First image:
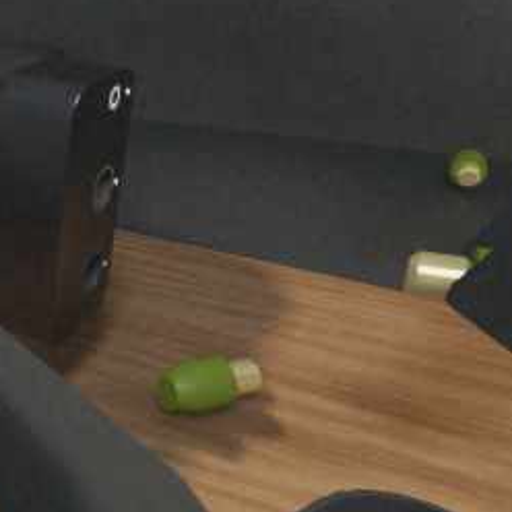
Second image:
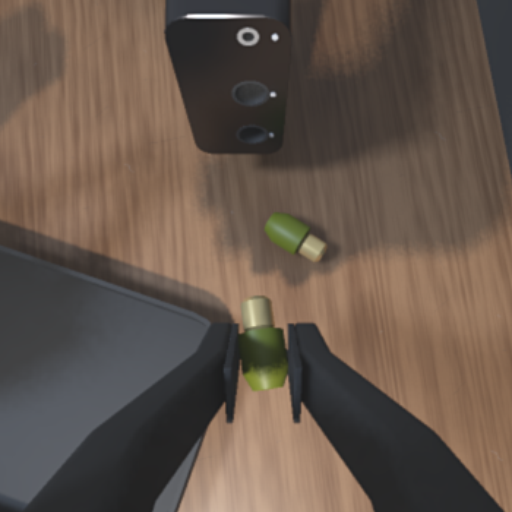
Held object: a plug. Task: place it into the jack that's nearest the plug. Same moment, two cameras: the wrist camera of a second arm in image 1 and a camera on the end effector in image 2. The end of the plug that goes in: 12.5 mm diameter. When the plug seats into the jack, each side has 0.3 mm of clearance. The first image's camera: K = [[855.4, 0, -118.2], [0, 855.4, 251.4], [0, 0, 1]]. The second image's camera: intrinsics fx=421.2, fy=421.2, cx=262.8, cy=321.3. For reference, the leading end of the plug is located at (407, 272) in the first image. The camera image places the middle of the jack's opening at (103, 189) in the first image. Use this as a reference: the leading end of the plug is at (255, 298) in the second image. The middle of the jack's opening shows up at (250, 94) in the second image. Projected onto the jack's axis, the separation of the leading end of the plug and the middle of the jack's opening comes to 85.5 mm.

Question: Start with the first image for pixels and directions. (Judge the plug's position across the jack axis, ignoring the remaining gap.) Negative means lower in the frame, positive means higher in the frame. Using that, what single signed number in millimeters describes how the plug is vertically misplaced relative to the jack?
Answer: -2.4 mm

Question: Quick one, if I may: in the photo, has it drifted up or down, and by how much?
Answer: Down, 2.4 mm

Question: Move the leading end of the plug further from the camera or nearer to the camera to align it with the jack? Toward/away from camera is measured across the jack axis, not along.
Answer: nearer

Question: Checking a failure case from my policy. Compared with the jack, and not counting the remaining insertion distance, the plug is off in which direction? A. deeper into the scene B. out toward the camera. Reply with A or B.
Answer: A

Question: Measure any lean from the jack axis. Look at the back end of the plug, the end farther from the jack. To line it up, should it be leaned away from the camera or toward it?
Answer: Toward it

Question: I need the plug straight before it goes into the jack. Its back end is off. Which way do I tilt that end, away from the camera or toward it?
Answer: Toward the camera.

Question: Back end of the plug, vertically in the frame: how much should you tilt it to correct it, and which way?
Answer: 6°, down

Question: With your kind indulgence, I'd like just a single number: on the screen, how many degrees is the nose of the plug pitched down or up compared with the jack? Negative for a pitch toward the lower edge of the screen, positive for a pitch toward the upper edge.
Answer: -6°
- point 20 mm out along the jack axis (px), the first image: (164, 204)
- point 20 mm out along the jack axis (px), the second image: (250, 139)
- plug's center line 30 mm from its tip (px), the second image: (266, 373)
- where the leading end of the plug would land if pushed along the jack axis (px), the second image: (255, 99)
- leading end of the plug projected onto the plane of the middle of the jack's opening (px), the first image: (104, 197)
